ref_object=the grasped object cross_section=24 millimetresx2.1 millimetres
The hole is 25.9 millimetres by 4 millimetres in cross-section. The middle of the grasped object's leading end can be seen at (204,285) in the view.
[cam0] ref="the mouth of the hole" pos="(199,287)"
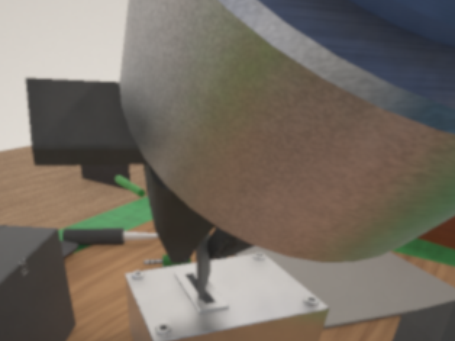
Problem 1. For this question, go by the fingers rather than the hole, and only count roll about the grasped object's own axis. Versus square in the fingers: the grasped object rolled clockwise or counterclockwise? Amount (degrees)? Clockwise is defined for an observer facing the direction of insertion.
32° clockwise
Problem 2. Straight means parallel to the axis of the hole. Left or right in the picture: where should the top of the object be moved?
Right
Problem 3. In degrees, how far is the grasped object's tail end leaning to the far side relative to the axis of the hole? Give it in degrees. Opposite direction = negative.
-2
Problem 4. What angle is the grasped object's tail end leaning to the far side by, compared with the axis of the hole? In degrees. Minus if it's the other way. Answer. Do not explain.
-2
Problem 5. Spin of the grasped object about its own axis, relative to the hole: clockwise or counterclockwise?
Clockwise
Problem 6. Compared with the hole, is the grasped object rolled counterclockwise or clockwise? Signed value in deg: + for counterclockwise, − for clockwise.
-32
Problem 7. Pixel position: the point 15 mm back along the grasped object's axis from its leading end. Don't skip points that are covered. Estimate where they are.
(203,256)
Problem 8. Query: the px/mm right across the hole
2.2
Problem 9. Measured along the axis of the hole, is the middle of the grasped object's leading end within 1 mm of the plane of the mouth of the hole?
Yes
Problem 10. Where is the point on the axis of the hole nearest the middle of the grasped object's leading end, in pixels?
(199,285)
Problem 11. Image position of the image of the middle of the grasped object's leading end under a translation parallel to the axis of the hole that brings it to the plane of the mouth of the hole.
(204,286)
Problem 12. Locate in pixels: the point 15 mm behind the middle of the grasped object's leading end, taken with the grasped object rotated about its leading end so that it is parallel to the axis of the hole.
(206,256)
